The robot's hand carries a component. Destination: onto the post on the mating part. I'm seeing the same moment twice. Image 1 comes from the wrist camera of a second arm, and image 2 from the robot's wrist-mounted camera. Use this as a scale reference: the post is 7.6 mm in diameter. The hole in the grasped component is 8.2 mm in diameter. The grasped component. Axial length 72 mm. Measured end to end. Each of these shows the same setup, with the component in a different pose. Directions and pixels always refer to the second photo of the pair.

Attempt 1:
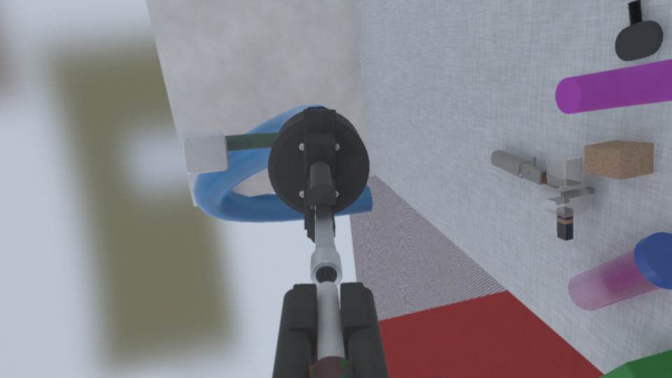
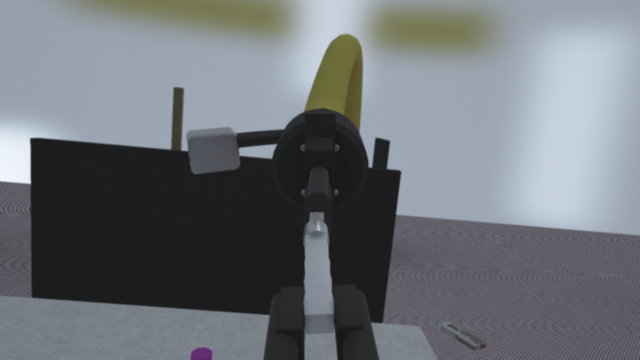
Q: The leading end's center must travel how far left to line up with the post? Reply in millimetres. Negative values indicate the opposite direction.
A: 0.0

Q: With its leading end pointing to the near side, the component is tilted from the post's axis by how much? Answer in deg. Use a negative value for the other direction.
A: 0

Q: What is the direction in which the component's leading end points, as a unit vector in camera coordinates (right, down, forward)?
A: [-0.03, -0.31, 0.95]

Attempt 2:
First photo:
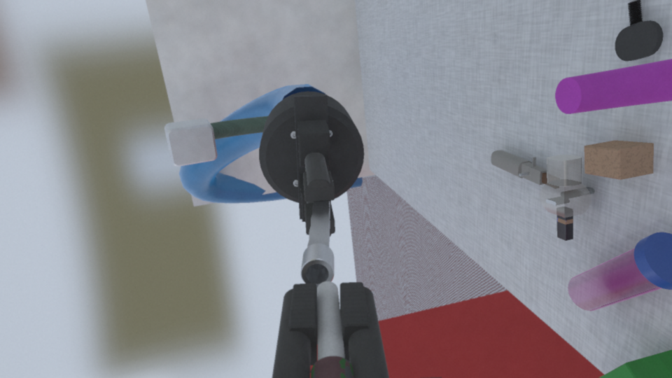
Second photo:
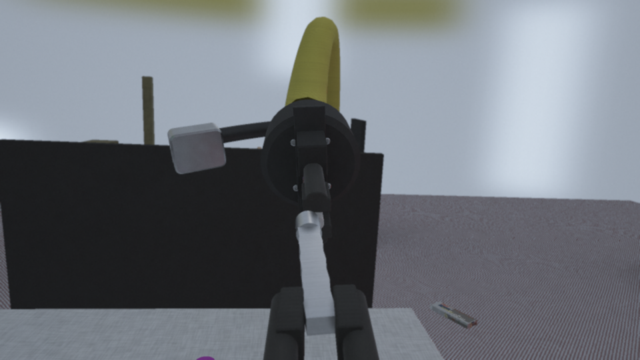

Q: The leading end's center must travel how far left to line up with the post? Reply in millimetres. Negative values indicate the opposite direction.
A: -4.4

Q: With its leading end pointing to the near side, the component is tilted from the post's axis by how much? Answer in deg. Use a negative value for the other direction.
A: 3

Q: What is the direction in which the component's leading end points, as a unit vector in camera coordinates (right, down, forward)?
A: [-0.09, -0.39, 0.92]

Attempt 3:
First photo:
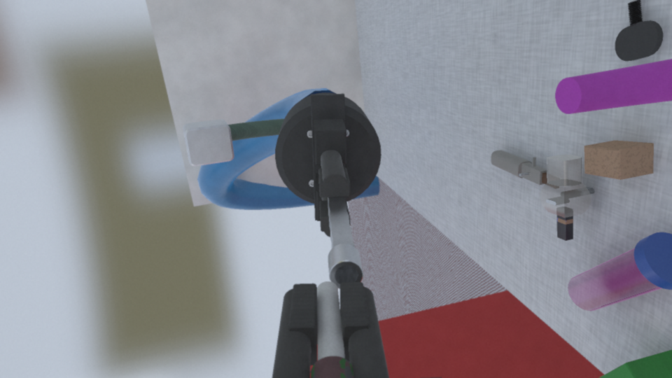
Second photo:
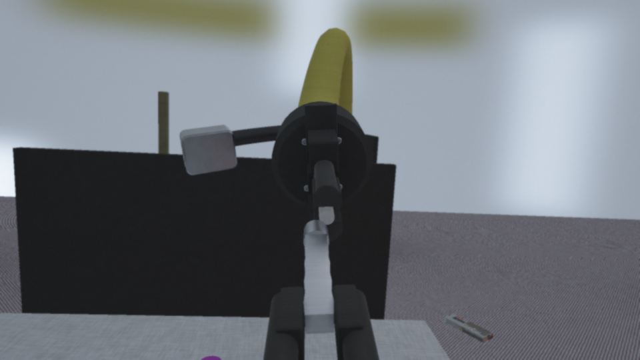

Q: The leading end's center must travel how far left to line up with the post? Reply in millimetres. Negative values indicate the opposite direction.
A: -5.9

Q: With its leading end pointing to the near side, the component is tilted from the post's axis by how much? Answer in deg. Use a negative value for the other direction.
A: 0

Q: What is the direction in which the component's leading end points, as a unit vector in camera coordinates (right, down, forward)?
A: [-0.03, -0.31, 0.95]
